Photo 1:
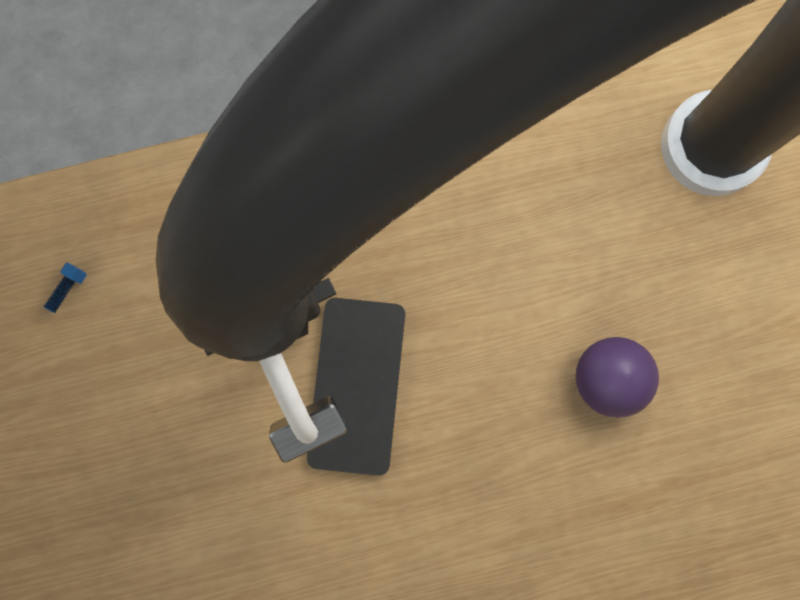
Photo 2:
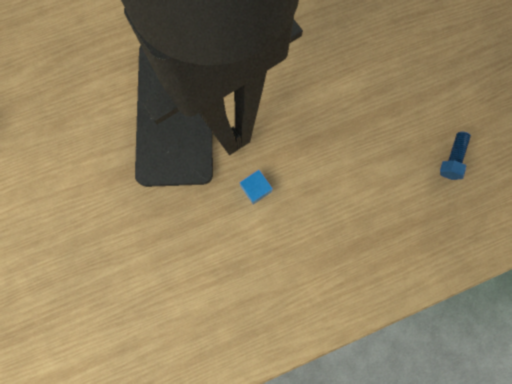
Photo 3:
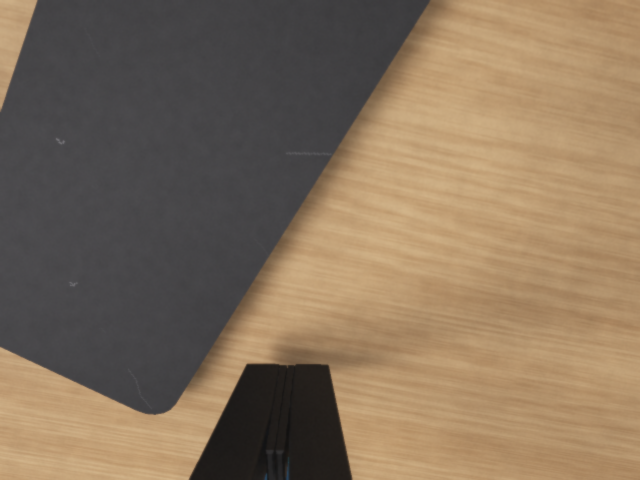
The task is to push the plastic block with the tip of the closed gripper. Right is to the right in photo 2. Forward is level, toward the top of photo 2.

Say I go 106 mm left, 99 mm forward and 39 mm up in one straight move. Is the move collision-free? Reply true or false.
true
